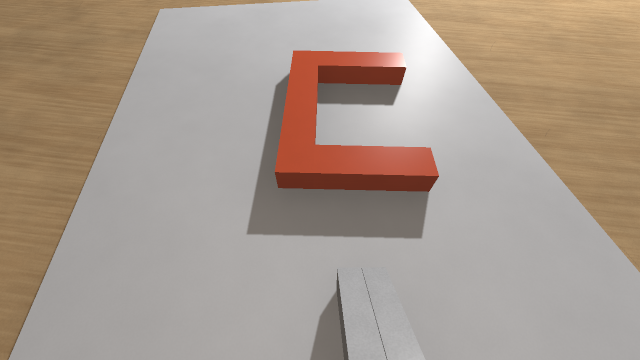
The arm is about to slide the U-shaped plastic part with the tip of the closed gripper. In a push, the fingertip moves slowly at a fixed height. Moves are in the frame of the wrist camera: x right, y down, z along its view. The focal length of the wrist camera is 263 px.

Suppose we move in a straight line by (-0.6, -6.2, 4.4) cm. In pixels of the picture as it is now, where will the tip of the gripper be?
(340, 156)

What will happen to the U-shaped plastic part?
It slides along with almost no turn.
